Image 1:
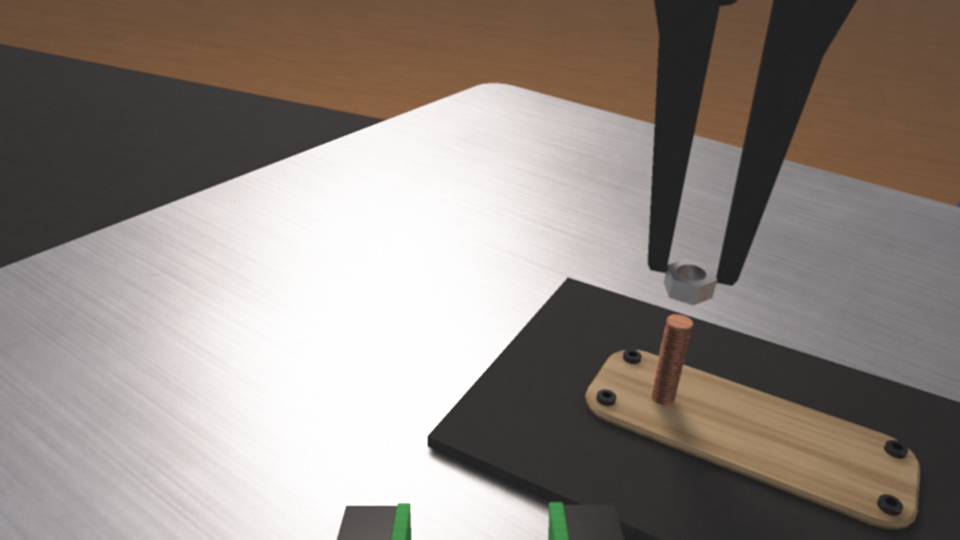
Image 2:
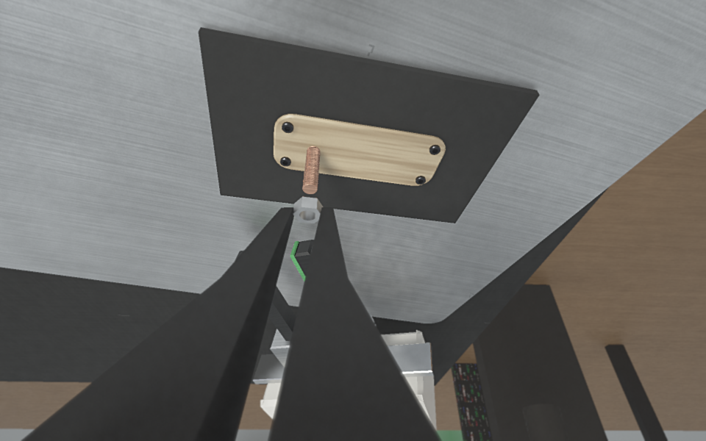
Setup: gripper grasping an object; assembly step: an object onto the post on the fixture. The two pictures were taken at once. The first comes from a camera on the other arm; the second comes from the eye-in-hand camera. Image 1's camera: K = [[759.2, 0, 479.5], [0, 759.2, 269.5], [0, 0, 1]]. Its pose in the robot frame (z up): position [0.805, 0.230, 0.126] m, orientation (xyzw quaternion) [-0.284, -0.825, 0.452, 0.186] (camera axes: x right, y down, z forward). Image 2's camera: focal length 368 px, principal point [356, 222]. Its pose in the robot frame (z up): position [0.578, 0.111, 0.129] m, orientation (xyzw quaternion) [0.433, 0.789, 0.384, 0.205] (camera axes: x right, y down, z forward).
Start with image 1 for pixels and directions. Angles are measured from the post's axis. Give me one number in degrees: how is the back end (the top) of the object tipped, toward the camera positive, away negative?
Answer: +3°
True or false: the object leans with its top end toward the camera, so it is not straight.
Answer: True
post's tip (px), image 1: [680, 321]
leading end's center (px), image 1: [687, 291]
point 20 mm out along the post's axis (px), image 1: [697, 244]
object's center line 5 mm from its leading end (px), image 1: [691, 272]
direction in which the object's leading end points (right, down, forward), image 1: [-0.03, 0.82, 0.57]
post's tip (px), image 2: [309, 189]
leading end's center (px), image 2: [308, 204]
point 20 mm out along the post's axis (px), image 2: [306, 229]
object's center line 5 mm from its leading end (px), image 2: [307, 215]
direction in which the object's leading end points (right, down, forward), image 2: [-0.01, -0.82, 0.58]
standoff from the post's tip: 8.1 mm
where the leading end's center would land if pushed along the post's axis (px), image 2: [310, 189]
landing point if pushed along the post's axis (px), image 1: [680, 321]
